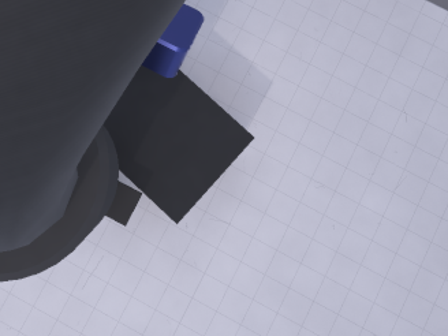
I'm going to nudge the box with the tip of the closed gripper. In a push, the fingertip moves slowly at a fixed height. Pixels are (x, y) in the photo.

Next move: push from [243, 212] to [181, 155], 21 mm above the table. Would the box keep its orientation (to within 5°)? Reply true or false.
true
